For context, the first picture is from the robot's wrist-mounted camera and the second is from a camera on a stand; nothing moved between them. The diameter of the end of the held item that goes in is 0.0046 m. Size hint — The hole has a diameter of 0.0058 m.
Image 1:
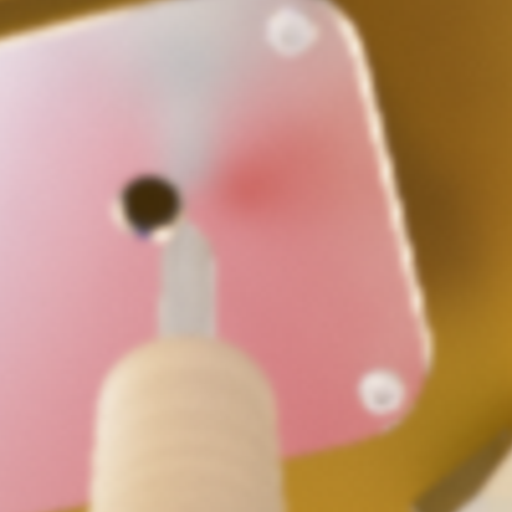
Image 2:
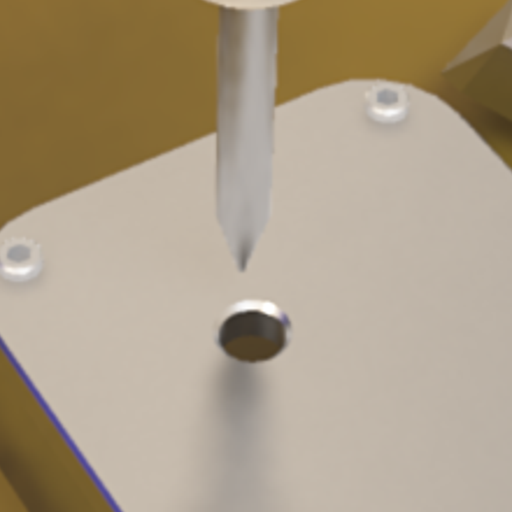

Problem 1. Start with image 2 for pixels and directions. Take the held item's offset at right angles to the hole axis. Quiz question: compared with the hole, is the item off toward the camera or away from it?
Away from it
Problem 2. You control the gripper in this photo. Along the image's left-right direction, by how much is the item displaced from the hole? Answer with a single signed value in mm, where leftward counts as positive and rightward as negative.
+1.1 mm
